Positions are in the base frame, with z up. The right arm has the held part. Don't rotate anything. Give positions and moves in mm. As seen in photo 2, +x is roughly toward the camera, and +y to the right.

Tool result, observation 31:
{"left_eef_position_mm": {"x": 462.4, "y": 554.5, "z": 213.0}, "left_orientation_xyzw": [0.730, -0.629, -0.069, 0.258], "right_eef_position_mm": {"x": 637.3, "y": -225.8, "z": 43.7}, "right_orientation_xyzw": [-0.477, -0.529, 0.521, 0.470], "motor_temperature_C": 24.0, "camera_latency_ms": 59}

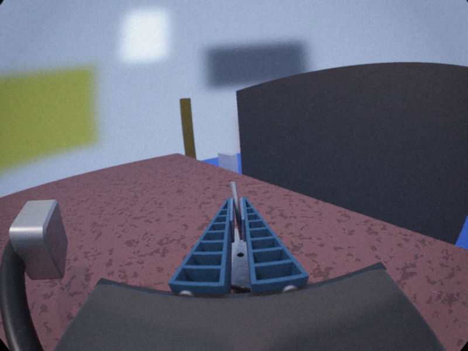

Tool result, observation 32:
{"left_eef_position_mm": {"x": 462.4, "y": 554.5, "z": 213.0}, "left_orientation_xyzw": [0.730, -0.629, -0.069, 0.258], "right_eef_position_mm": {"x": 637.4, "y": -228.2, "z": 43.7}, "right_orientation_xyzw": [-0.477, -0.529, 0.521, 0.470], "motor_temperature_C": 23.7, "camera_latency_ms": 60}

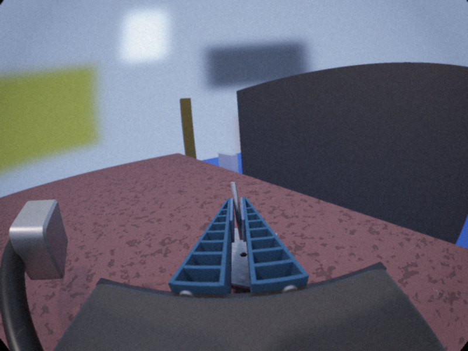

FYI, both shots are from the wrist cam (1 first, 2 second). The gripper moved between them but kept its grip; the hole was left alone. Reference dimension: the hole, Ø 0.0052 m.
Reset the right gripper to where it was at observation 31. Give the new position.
{"x": 637.3, "y": -225.8, "z": 43.7}
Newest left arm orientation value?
[0.730, -0.629, -0.069, 0.258]
